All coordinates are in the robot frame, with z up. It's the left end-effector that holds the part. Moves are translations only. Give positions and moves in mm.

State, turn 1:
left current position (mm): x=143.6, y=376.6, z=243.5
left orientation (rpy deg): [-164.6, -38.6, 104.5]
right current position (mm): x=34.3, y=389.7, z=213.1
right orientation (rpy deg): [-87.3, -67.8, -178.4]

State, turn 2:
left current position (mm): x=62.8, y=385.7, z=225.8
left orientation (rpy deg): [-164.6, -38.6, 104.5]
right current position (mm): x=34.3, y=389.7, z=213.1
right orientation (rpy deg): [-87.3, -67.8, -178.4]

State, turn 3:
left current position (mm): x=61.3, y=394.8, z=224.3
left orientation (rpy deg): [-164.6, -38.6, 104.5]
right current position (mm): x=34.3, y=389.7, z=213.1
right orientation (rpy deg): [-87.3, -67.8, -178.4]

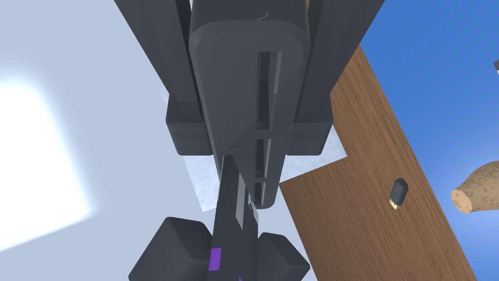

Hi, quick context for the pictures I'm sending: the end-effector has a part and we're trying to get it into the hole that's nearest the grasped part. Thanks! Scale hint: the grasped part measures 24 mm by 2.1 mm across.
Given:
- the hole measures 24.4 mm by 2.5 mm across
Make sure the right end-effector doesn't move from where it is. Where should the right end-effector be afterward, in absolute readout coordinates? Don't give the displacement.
x=34.3, y=389.7, z=213.1
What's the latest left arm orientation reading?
[-164.6, -38.6, 104.5]
